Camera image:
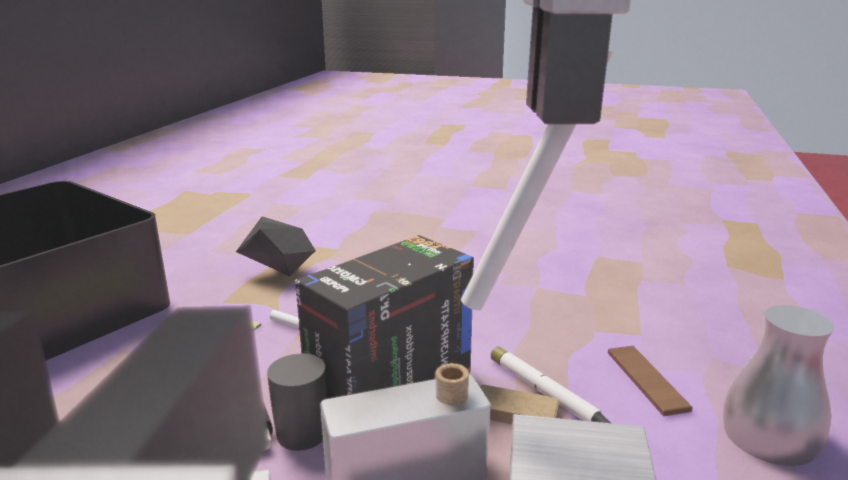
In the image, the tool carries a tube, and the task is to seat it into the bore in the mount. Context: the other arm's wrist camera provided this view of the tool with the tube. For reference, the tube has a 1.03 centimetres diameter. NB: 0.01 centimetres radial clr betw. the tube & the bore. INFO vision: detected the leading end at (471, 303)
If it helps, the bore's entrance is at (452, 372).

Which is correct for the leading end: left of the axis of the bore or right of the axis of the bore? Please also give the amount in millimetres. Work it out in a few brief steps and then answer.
Leading end at (471, 303), bore at (452, 372)
Gap along the axis ≈ 36.8 mm
Pushed straight in, it lands at (469, 373)
Its miss has a component of 17.5 px right
Scale that way ≈ 2.12 px/mm
Offset = 17.5 / 2.12 = 8.3 mm
So: Right, 8.3 mm
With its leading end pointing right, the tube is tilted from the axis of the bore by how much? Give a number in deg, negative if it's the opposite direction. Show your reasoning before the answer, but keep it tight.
Leading end at (471, 303)
50 mm back along its center line: (520, 207)
If it were straight, that would be at (474, 198)
The difference has a component of 46.2 px right
At about 2.38 px/mm, that's 46.2 / 2.38 = 19.4 mm
Its tail end leans asin(19.4 / 50) = 23° that way, so its leading end points left
So: -23
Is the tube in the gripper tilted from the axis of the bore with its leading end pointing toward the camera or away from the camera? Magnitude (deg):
Toward, 2°
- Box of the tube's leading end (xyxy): [461, 297, 482, 310]
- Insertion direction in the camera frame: [0.00, 0.92, 0.39]
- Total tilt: 23°
